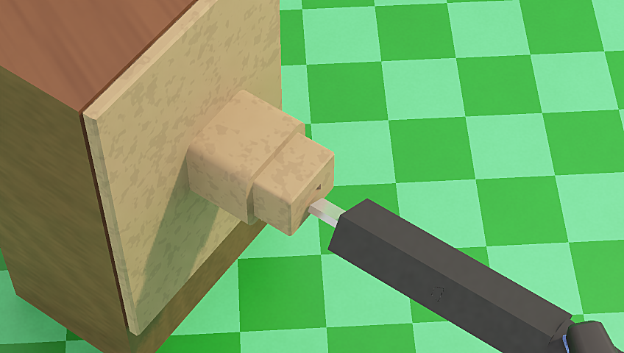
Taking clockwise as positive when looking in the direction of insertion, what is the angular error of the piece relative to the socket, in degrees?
30°
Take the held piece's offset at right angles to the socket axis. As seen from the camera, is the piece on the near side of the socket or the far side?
far
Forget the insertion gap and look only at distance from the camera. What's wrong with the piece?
Too far from the camera.
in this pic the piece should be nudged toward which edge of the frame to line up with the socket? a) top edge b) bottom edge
a
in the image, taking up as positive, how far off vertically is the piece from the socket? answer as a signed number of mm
-1.3 mm
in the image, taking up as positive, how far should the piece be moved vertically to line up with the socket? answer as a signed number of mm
+1.3 mm
